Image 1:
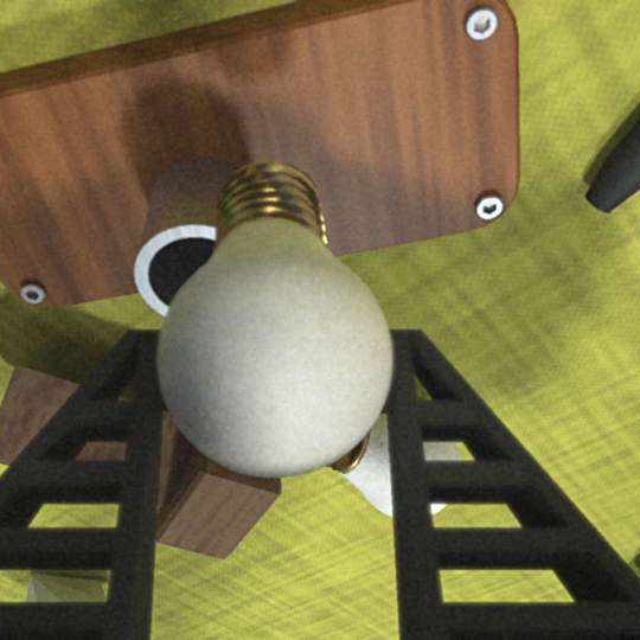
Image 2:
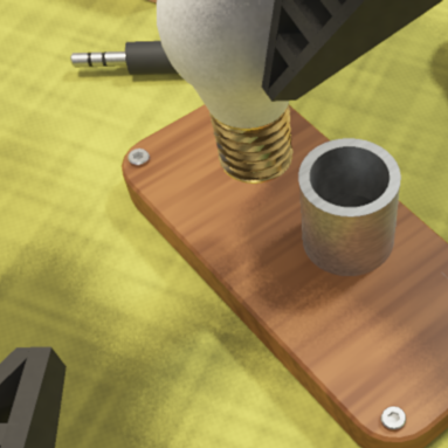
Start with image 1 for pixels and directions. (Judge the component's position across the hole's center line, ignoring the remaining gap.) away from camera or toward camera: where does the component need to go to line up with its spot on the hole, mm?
away from camera, 15.1 mm
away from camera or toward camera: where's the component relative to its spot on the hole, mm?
toward camera, 15.1 mm
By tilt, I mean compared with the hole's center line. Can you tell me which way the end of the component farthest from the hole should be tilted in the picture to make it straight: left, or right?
Left
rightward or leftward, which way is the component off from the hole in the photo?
rightward
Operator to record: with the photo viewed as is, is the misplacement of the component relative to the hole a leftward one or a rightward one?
Rightward
